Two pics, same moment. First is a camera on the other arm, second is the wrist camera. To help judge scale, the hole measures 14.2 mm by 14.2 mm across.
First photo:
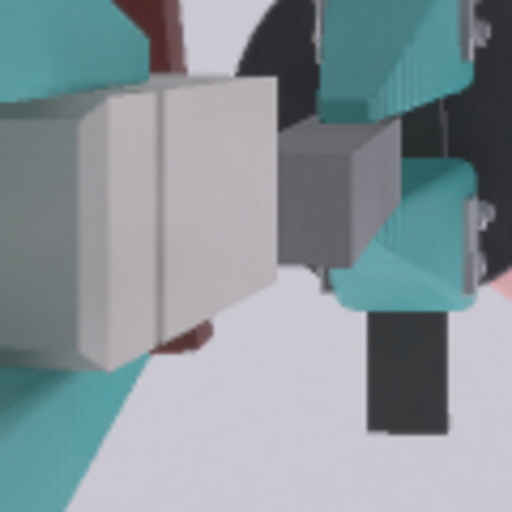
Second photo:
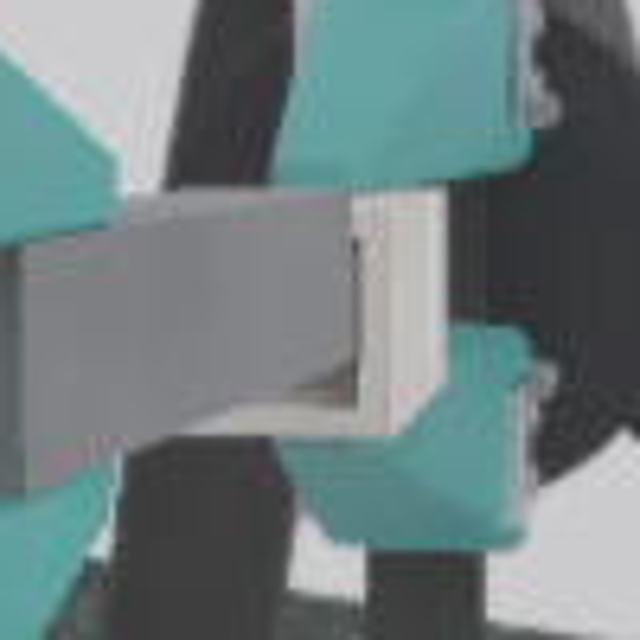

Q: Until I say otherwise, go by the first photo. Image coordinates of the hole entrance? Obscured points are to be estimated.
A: (179, 176)

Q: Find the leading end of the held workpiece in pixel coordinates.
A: (294, 209)

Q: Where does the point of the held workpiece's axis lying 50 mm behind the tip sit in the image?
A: (346, 167)

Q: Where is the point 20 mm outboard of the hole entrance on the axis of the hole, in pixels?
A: (240, 159)

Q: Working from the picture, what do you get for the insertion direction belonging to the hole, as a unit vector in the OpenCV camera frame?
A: [-0.28, 0.00, -0.96]

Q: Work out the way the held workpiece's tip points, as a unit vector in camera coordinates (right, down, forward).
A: [-0.16, 0.01, -0.99]

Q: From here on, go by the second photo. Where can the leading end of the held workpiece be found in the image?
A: (271, 274)

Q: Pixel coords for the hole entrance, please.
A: (275, 322)

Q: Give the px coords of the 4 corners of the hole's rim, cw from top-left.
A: (192, 236), (360, 238), (359, 409), (191, 405)

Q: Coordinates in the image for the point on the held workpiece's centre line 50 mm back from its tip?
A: (17, 338)

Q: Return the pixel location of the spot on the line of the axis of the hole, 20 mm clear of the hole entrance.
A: (232, 344)

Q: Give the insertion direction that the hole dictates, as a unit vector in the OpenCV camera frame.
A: [0.17, -0.02, 0.99]

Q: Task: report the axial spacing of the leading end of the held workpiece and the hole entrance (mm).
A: 27 mm

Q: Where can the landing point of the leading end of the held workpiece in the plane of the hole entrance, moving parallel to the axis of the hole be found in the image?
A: (324, 252)

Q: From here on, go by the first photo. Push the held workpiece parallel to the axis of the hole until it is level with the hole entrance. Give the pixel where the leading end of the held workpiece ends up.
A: (221, 239)

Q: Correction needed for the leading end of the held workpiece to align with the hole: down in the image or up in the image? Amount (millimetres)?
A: Up, 7 mm

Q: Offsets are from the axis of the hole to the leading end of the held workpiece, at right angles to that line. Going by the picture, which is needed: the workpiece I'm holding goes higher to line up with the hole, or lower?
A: higher

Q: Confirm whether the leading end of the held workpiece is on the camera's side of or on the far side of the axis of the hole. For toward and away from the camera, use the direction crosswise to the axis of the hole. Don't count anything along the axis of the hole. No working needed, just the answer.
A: Camera's side

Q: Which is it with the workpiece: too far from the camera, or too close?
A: Too close to the camera, 2 mm.

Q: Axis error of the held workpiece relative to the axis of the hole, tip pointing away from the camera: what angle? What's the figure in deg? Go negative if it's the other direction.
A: -6

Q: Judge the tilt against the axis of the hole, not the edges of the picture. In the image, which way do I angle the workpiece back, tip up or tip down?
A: Tip up

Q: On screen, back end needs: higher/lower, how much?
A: Lower, 3°

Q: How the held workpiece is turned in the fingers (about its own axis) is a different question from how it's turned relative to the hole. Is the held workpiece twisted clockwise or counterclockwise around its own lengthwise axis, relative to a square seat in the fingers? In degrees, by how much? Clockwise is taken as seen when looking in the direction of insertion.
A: Counterclockwise, 1°
